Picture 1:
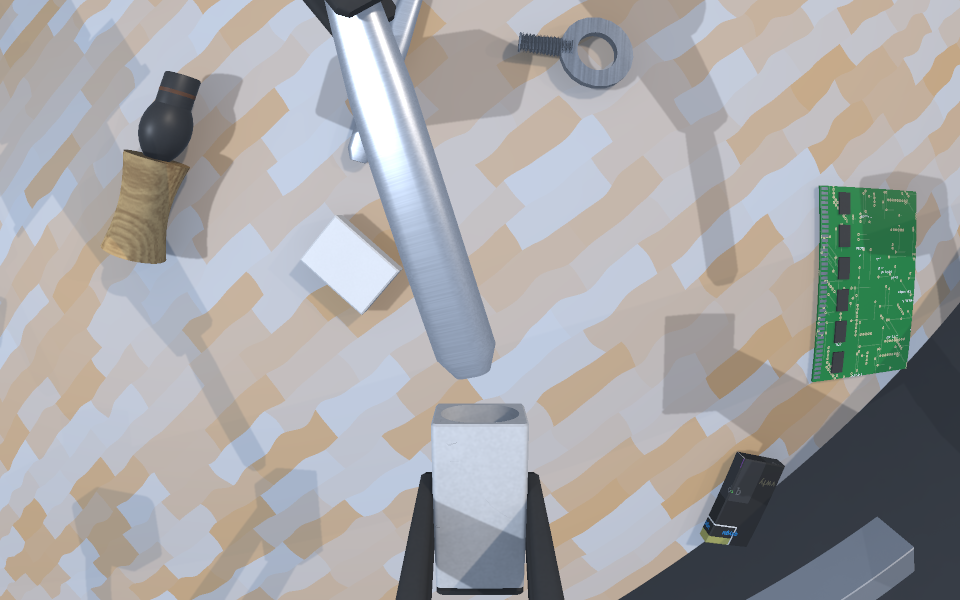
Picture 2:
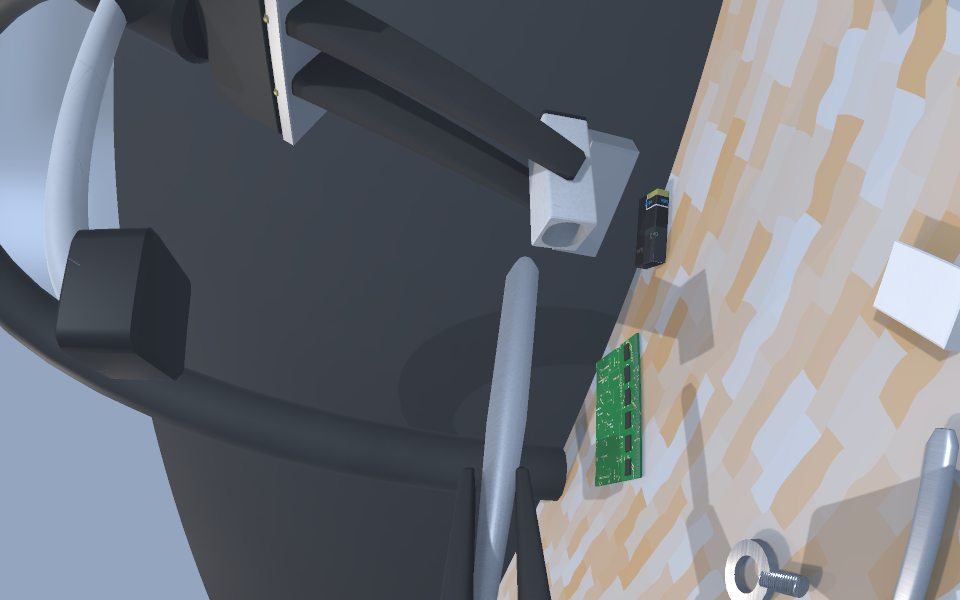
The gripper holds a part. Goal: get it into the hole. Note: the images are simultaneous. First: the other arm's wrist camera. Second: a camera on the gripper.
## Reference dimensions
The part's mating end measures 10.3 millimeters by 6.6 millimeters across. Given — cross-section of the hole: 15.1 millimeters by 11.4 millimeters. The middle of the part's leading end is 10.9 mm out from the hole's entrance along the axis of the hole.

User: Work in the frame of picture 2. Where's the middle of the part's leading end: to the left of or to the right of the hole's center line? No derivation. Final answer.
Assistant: Left
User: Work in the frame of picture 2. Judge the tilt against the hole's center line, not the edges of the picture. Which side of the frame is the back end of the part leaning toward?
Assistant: Left
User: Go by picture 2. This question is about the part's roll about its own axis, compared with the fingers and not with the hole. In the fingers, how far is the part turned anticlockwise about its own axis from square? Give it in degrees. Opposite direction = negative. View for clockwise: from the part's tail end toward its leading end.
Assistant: -30
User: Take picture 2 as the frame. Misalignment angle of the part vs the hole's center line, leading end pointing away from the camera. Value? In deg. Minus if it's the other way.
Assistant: +20
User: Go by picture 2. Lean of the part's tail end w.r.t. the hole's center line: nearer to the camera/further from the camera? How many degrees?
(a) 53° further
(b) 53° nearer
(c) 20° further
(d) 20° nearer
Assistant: d
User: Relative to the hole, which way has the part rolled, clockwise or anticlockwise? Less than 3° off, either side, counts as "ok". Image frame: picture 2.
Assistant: Clockwise
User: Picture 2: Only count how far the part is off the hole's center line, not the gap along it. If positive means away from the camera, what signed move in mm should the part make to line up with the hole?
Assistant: +5 mm
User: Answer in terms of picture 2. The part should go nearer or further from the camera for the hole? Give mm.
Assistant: Further, 5 mm.
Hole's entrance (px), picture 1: (479, 413)
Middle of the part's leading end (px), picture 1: (472, 372)
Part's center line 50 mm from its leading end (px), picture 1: (375, 75)
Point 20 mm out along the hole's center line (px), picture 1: (479, 310)
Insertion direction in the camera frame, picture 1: [0.00, 1.00, 0.09]
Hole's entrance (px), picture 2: (563, 235)
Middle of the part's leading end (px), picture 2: (523, 264)
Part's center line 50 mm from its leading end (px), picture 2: (504, 436)
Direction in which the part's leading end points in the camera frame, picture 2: [0.13, -0.76, 0.64]
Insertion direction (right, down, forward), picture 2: [0.01, -0.93, 0.36]
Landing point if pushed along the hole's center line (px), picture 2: (522, 228)
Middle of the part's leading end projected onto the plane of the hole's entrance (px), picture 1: (473, 434)
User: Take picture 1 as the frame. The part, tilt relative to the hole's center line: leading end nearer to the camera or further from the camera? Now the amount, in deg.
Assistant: Further, 11°
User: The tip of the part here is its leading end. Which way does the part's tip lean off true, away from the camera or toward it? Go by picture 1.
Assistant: Away
